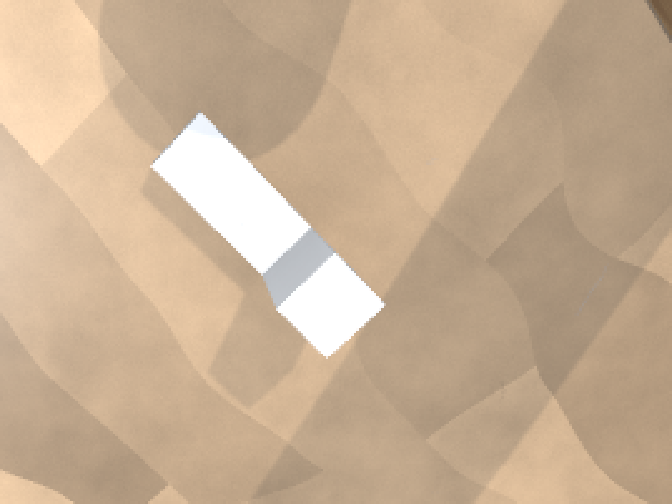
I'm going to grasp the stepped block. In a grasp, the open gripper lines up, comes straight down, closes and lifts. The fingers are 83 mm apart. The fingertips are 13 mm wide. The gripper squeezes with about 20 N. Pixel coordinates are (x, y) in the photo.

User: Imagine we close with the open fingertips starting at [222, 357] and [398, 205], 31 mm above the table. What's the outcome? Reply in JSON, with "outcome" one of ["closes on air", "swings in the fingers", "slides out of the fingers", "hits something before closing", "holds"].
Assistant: {"outcome": "holds"}
